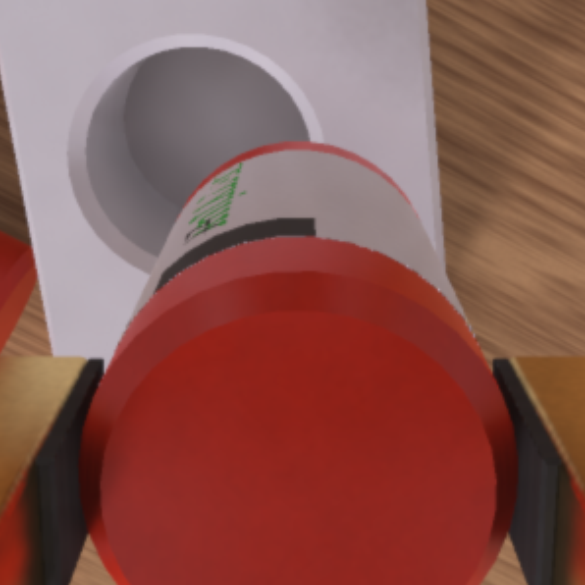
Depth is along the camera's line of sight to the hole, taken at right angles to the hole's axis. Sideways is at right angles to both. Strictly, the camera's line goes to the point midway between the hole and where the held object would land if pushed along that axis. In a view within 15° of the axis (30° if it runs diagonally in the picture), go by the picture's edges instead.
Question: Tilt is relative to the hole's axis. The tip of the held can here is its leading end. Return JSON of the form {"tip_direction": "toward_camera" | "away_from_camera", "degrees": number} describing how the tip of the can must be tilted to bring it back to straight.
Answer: {"tip_direction": "toward_camera", "degrees": 4}
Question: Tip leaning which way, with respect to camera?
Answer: Away from the camera.
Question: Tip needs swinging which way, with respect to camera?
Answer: Toward the camera.
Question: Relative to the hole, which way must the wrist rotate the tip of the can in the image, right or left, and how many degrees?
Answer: Right, 2 degrees
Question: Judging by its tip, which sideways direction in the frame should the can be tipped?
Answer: Right
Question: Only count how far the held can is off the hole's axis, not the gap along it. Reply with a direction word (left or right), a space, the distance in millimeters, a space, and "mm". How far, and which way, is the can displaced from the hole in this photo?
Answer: right 17 mm
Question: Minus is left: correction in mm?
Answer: -17 mm
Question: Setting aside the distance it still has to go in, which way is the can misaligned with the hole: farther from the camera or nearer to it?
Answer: Farther
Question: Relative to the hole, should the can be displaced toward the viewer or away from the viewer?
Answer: Toward the viewer
